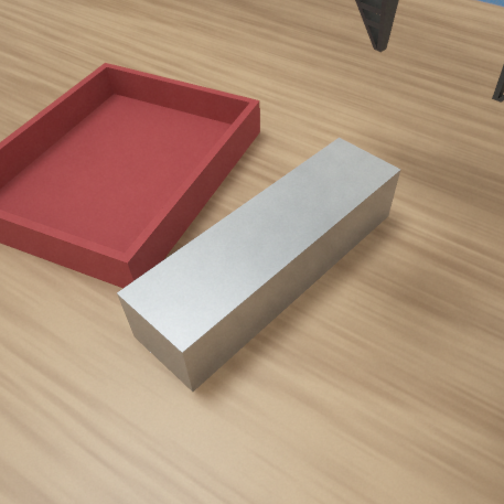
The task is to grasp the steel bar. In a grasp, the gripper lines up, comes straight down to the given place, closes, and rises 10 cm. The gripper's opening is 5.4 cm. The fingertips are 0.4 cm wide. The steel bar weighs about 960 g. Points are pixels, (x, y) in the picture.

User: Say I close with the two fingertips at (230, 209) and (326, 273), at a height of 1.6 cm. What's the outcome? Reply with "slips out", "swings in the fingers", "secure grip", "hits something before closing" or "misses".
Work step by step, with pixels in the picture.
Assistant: Way in: clear.
The fingers overlap it by 1.3 cm from their tips.
Width at the pads: 3.3 cm
Once gripped, the pads press on it head-on.
Weight: about 960 g
Center of mass: (275, 248), 0.3 cm horizontally from the middle of where it's gripped
The pads can hold that.
Answer: secure grip
